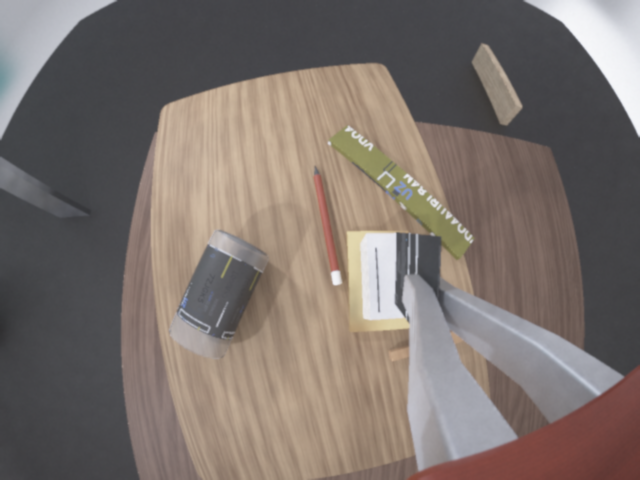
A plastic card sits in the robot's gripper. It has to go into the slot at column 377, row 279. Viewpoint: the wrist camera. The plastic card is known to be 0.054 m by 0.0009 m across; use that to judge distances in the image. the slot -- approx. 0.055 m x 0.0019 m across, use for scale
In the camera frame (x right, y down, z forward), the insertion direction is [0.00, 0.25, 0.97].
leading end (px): (396, 268)
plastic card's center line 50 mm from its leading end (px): (415, 282)
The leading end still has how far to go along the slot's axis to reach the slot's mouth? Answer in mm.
Can't tell exactly from nearly end-on: roughly 9 to 33 mm. A look from the side would settle it.
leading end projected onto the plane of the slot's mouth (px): (387, 273)
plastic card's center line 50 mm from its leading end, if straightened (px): (419, 255)
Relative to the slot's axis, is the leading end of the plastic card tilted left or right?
right
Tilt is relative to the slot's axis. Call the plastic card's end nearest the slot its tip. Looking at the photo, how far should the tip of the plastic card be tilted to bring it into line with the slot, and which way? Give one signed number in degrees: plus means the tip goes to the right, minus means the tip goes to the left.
-4°
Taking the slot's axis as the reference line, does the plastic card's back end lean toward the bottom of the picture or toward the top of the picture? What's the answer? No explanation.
down
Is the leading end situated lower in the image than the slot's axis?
no
